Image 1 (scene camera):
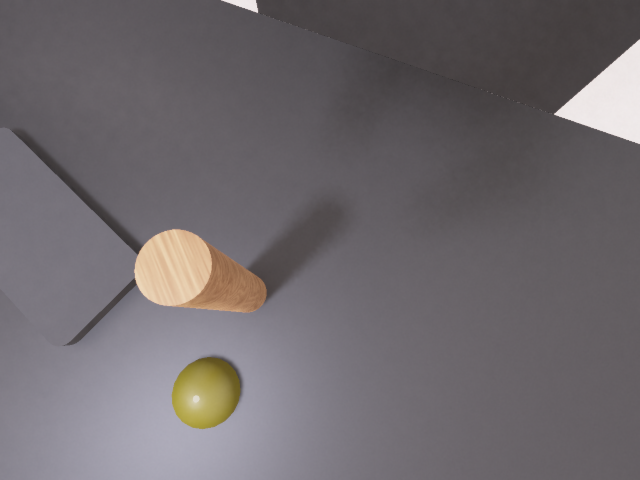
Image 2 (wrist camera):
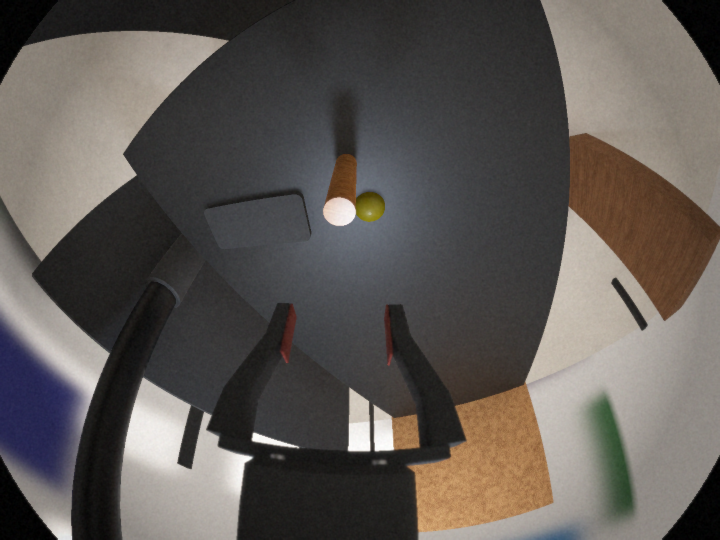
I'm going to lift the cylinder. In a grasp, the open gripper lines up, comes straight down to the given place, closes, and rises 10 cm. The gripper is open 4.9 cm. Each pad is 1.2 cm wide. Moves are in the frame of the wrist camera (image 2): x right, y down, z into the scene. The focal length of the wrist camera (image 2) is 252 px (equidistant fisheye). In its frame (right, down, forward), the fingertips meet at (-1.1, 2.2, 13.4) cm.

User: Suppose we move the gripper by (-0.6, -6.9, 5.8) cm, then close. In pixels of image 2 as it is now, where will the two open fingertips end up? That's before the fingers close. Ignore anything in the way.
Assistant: (307, 210) and (369, 209)

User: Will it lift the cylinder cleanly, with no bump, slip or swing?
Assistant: Yes

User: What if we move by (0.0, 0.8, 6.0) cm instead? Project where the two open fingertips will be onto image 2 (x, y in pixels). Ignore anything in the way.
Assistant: (314, 308) and (377, 308)

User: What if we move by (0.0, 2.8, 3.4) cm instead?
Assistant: (308, 342) and (379, 343)

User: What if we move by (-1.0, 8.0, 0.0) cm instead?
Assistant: (287, 429) and (364, 433)

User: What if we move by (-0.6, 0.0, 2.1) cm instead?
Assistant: (293, 305) and (371, 306)

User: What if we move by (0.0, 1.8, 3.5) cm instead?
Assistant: (308, 328) and (379, 329)

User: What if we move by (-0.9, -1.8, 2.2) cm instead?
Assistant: (289, 277) and (367, 277)

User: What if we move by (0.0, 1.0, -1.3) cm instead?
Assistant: (289, 332) and (387, 334)

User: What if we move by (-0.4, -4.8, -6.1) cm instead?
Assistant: (238, 189) and (391, 183)
